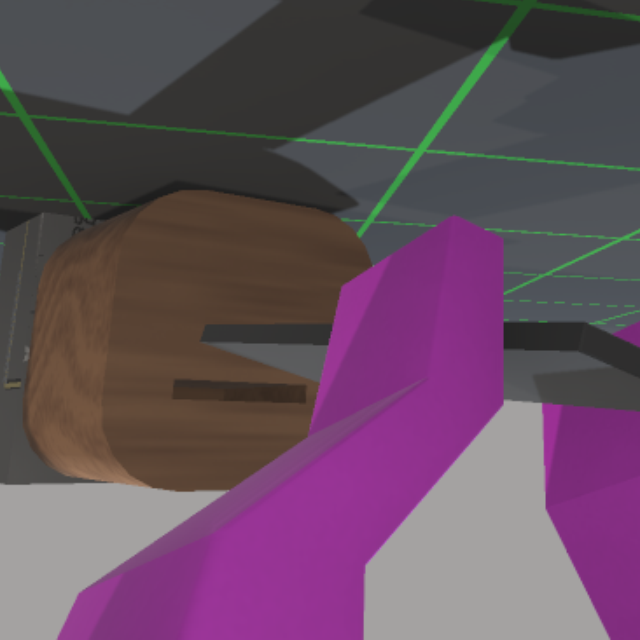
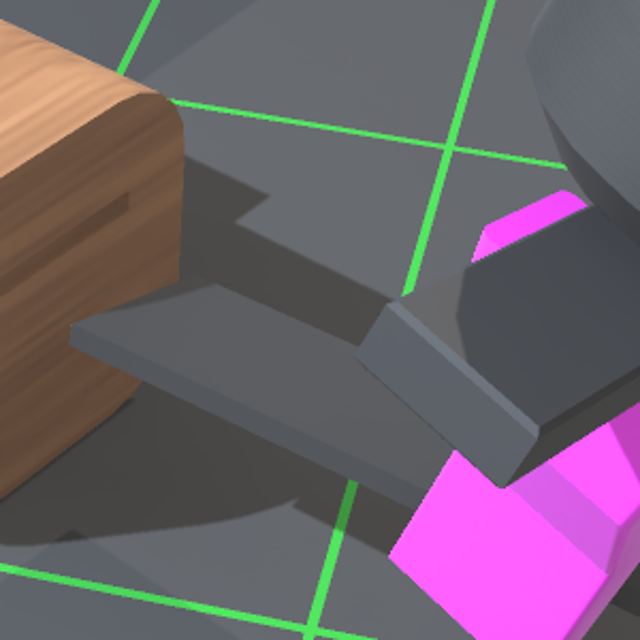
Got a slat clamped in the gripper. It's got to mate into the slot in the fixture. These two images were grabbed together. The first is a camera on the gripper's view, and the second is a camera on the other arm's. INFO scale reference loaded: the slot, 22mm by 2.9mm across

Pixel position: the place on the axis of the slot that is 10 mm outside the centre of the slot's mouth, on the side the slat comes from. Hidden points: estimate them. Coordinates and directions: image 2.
(136, 279)

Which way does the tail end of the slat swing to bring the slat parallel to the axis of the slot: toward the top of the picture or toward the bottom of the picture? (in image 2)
down

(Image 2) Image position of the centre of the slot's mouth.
(66, 243)

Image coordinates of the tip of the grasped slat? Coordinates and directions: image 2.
(132, 308)

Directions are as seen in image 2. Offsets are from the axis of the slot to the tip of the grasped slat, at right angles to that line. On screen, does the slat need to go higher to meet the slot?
Yes

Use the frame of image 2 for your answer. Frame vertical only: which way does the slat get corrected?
Toward the top

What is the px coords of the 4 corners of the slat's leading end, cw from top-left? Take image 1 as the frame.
(205, 324), (330, 368), (325, 384), (198, 342)

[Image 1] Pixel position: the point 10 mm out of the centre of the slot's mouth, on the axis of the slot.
(273, 390)

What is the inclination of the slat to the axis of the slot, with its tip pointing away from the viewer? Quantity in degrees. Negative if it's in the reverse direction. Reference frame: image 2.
3

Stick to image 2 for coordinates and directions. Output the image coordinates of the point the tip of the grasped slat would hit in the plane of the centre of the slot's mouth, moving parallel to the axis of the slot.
(70, 275)

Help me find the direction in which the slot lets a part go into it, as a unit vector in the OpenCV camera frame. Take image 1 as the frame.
[-0.64, 0.19, 0.75]

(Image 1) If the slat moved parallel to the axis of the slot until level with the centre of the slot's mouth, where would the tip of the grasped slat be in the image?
(240, 358)

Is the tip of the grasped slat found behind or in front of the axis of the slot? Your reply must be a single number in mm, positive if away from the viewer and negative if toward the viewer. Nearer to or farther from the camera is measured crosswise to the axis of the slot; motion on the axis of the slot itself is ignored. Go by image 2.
4.0

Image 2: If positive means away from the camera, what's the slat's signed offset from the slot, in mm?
+4.0 mm

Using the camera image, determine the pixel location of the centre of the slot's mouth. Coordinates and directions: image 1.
(242, 391)

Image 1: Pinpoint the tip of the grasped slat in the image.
(267, 355)

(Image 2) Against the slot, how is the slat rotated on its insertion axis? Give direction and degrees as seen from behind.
Clockwise 14°

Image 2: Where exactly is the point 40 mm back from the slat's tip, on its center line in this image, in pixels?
(435, 447)

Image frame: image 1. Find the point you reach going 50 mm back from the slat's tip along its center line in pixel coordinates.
(482, 365)
